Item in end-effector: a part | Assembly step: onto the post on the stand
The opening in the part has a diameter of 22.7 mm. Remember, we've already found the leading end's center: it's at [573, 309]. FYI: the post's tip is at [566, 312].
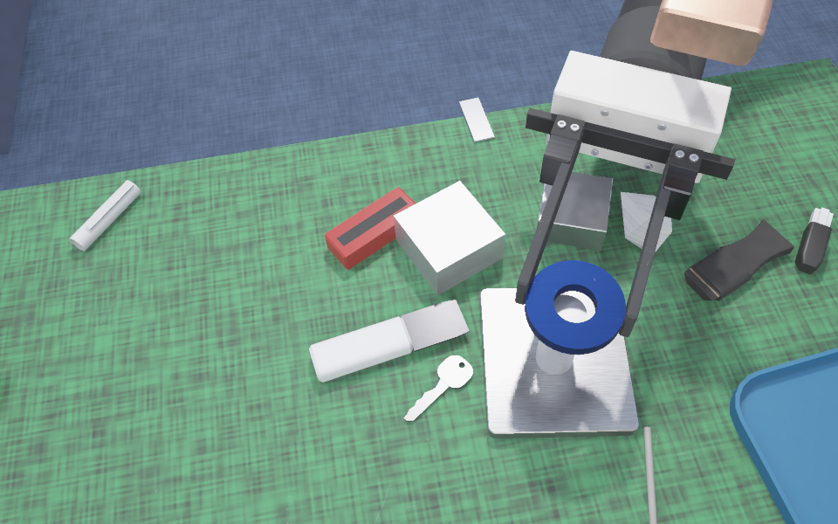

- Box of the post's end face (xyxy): [545, 294, 587, 330]
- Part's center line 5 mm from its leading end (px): [574, 305]
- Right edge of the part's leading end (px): [622, 323]
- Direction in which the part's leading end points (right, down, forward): [0.07, 0.50, 0.87]
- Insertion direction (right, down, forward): [0.04, 0.53, 0.84]
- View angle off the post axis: 30 degrees
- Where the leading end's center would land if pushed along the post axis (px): [572, 312]
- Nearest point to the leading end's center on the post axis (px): [567, 309]
